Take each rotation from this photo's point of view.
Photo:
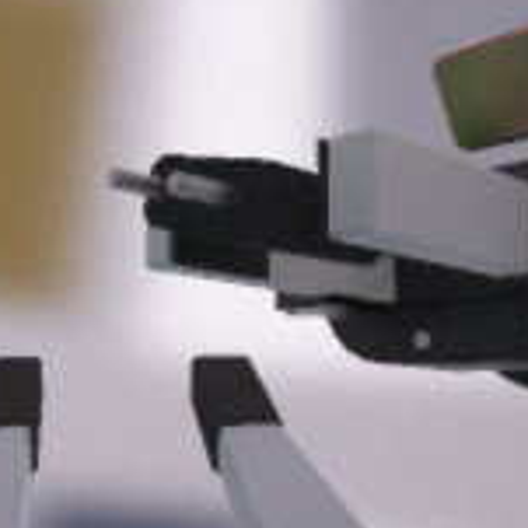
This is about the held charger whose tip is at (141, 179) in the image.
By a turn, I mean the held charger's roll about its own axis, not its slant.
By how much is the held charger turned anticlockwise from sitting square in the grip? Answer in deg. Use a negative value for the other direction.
-15
